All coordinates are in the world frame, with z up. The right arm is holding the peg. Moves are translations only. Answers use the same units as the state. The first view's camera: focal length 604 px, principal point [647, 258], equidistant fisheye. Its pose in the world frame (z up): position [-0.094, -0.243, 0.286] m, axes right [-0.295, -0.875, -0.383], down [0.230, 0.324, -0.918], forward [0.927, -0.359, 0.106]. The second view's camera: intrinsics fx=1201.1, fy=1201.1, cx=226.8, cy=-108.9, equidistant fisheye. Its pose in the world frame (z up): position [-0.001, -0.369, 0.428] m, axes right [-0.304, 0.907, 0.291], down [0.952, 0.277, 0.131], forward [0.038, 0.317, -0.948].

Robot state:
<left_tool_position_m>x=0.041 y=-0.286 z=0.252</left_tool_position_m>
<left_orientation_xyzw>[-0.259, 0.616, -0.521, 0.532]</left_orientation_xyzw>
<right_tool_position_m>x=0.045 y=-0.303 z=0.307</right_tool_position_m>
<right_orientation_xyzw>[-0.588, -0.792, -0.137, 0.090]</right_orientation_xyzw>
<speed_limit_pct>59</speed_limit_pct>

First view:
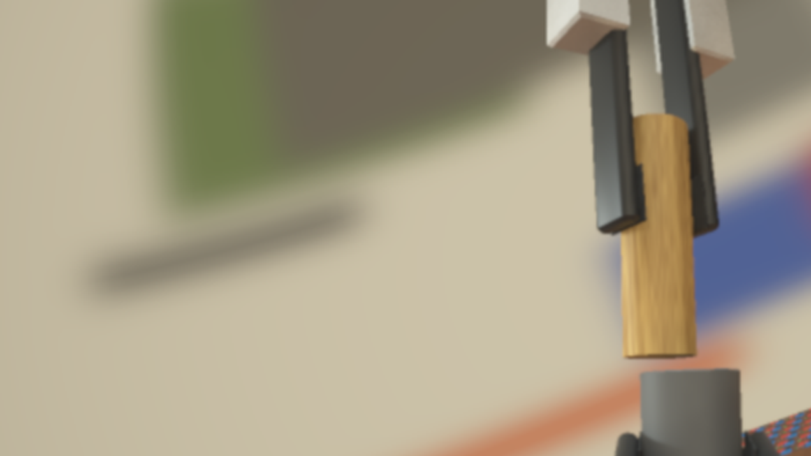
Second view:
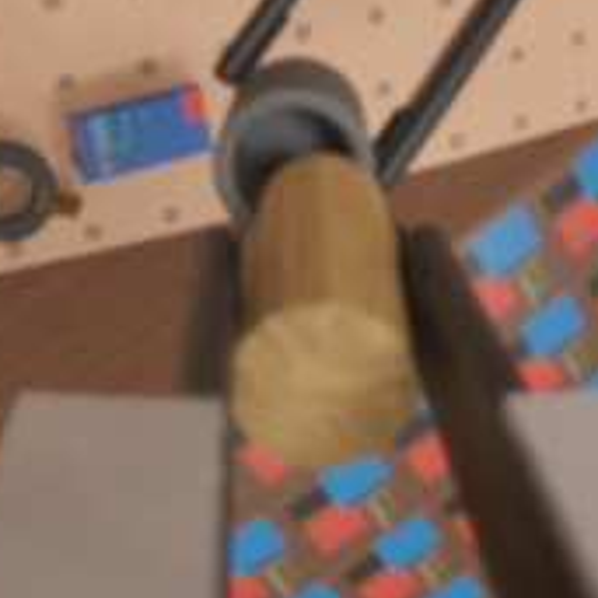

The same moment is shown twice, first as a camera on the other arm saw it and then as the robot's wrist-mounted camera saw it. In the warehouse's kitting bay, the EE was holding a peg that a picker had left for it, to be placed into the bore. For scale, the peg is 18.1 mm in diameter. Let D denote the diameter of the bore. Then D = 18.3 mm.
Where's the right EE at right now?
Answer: x=0.045 y=-0.303 z=0.307
